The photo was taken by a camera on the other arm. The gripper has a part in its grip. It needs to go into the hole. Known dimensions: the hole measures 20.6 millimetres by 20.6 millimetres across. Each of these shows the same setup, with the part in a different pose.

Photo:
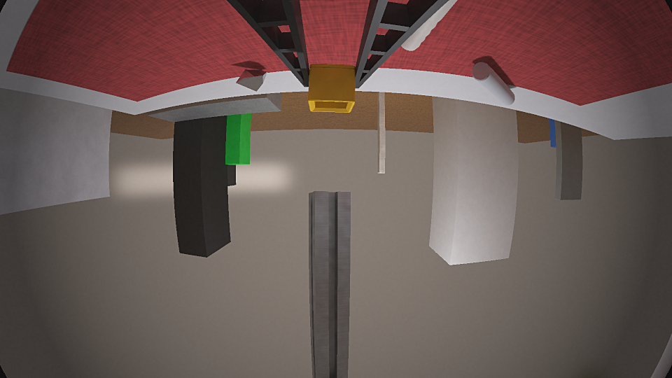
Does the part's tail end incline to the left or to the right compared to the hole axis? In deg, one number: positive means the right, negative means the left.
1

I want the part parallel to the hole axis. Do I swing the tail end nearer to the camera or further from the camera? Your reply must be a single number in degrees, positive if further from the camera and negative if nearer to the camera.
10

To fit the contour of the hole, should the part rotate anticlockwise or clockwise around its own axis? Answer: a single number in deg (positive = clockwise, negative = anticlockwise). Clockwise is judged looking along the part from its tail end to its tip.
-13

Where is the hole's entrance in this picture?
(330, 107)

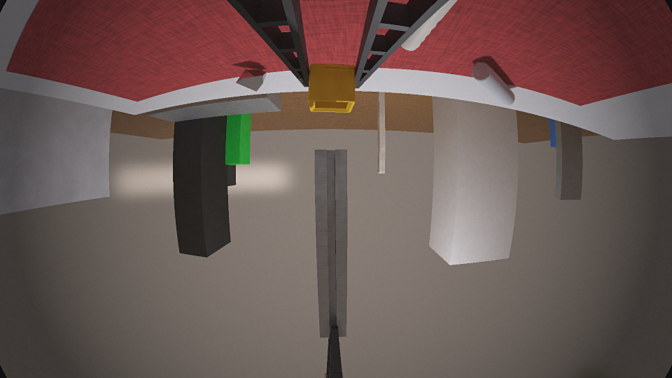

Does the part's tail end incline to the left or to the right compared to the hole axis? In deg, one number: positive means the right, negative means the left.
2

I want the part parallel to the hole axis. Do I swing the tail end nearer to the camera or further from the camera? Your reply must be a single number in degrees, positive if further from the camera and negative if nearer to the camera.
0

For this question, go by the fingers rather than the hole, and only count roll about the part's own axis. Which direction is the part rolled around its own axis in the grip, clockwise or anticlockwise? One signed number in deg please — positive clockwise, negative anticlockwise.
0

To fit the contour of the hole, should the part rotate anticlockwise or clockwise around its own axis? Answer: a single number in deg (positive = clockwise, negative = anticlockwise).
-1

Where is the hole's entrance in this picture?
(330, 107)

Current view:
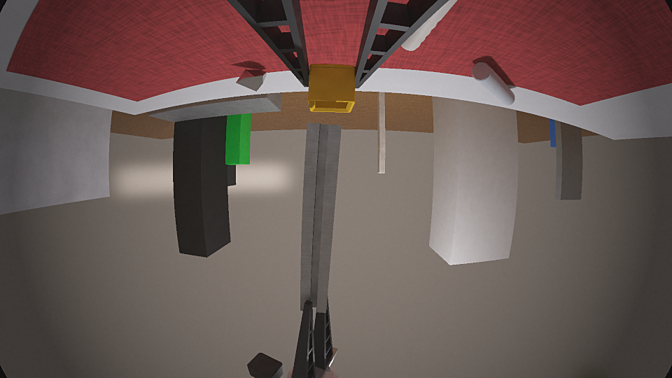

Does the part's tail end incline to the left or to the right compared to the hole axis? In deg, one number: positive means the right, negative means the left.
-3

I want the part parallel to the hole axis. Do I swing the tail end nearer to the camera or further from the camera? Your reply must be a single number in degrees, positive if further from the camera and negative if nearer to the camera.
-9

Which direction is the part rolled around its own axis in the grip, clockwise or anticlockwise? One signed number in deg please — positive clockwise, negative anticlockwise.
21

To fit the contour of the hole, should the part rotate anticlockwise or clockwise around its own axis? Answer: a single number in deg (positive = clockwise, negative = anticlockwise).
2

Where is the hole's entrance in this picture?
(330, 107)

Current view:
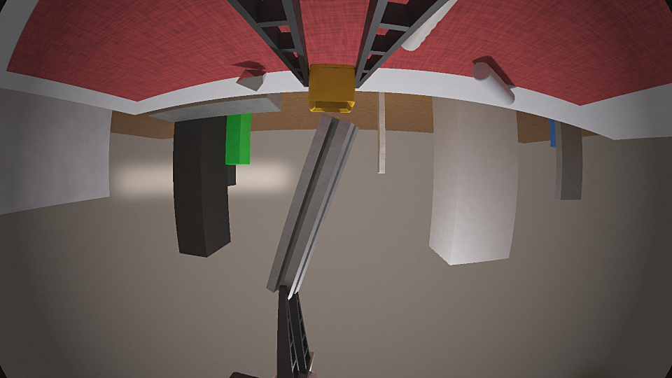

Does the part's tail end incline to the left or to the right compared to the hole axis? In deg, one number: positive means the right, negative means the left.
-19

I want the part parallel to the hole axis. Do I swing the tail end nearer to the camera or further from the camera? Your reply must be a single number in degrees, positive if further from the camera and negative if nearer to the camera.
-7

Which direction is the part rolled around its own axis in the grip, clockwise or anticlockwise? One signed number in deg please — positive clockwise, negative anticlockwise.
-13

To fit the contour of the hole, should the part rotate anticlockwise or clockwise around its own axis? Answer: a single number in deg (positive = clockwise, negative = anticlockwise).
22

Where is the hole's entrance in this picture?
(330, 107)

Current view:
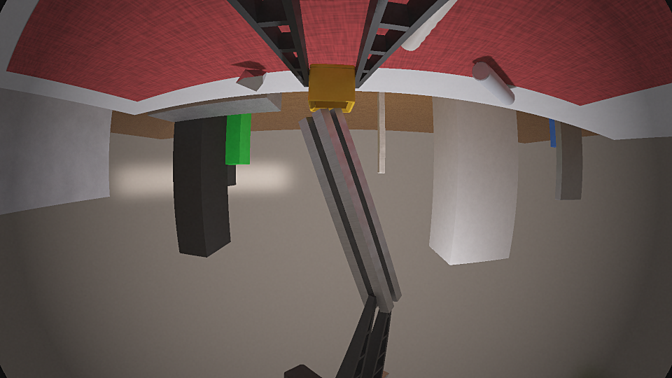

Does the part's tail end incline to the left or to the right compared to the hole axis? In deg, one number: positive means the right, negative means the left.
20

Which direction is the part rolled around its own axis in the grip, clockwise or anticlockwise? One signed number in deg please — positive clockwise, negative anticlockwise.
-3

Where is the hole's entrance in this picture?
(330, 107)

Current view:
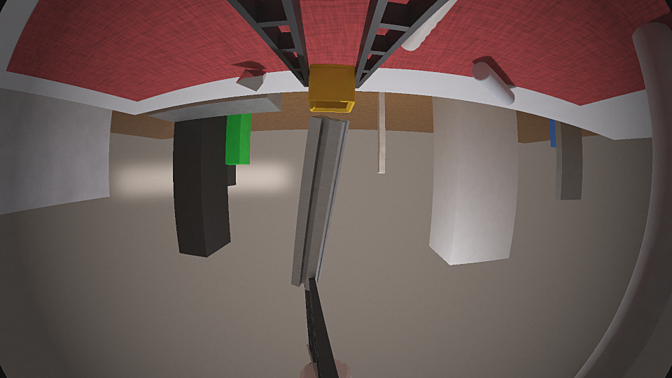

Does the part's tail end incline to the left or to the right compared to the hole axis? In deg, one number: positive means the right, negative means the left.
-8

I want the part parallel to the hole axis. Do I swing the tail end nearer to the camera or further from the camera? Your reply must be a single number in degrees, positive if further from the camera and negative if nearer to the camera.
-18

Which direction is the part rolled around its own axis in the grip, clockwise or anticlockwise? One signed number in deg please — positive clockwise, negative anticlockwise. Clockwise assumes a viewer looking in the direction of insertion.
-29

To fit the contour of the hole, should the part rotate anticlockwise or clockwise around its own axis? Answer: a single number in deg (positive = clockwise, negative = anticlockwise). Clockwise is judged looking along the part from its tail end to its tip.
17

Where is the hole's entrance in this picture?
(330, 107)

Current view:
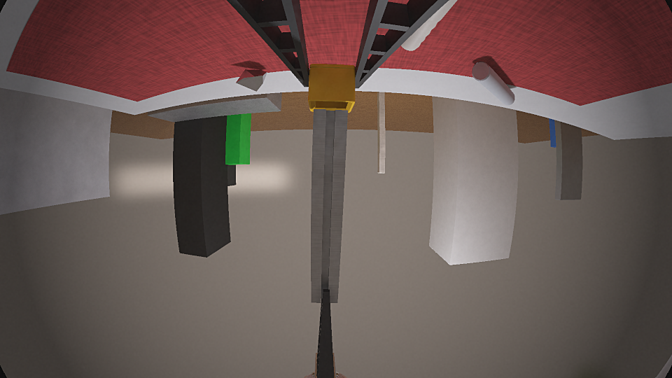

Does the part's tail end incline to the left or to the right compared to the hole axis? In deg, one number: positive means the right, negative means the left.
-1

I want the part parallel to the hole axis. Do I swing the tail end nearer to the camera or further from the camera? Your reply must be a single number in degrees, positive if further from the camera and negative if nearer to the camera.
-9

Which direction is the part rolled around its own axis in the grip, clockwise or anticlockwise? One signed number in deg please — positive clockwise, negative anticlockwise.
0

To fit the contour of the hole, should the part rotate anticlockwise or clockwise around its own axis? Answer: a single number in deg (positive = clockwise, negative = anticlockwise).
0

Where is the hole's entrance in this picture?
(330, 107)

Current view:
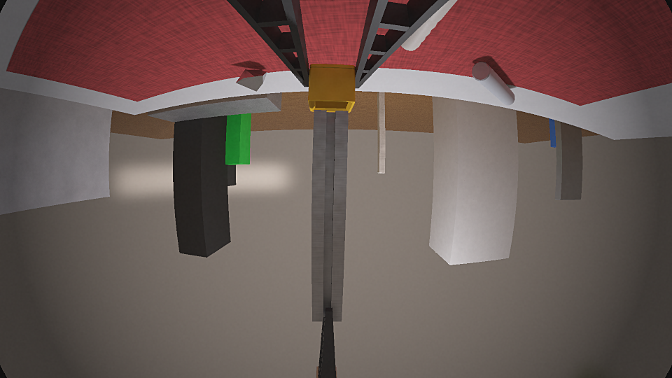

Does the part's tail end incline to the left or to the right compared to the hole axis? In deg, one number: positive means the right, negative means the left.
0

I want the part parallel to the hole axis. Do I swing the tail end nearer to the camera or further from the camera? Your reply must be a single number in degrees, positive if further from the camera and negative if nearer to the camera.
0

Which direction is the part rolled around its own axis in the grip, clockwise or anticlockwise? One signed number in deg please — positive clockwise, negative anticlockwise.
0

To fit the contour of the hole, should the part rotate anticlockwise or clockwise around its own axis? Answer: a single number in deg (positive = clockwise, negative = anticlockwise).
0

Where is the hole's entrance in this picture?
(330, 107)
